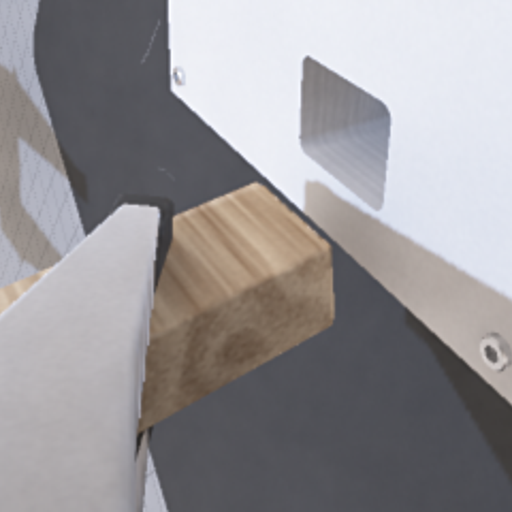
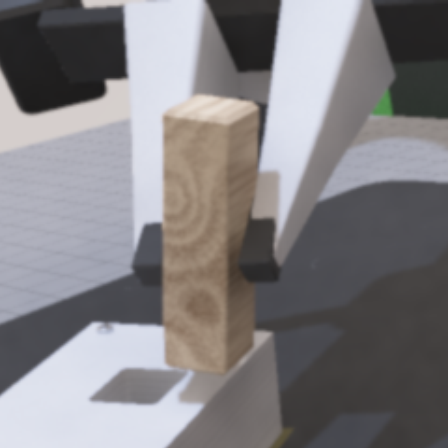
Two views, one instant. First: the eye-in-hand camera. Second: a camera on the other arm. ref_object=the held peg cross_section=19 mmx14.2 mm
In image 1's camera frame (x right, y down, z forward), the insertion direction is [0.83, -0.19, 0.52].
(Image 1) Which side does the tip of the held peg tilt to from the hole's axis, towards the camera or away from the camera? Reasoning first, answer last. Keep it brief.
If it were straight, the held peg would be seen about 64° from end-on
It's seen about 67° from end-on
Its rear end leans 67 - 64 = 3° away from the camera, so its tip points towards the camera
Final answer: towards

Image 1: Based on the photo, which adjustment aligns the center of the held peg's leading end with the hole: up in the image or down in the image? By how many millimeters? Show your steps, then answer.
Tip at (298, 248), hole at (340, 130)
Gap along the axis ≈ 6.9 mm
Pushed straight in, it lands at (338, 234)
Its miss has a component of 98.0 px down in the image
Scale that way ≈ 7.06 px/mm
Offset = 98.0 / 7.06 = 13.9 mm
Final answer: 13.9 mm up

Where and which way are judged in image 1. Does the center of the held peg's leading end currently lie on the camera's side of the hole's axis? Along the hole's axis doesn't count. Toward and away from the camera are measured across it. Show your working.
Image 1: tip at (298, 248), hole at (340, 130)
Image 2: tip at (209, 358), hole at (139, 385)
Let g be the gap along the axis, d the offset away from image 1's camera, and s the offset downward in image 1
s ≈ 13.9 mm
In image 1 it looks 10.2 mm out along the axis: 0.85 g + 0.53 d - 0.04 s = 10.2
In image 2 it looks 4.3 mm out along the axis: 0.93 g - 0.35 d + 0.08 s = 4.3
Solving: g = 6.9 mm, d = 9.2 mm
Final answer: no

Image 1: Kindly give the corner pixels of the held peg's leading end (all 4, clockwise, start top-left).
(264, 186), (331, 246), (334, 314), (270, 250)

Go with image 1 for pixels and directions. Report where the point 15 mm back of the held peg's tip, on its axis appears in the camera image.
(203, 294)

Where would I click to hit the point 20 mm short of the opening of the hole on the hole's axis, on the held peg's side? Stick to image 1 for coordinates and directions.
(209, 166)

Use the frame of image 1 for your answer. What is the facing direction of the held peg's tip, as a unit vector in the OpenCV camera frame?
[0.82, -0.29, 0.49]

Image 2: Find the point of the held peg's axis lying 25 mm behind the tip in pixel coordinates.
(210, 248)

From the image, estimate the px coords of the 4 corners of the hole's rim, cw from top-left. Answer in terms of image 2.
(85, 401), (123, 367), (191, 370), (155, 405)

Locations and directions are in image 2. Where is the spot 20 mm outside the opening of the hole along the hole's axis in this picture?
(127, 299)

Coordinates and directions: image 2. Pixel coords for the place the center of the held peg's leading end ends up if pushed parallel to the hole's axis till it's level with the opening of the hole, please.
(213, 388)
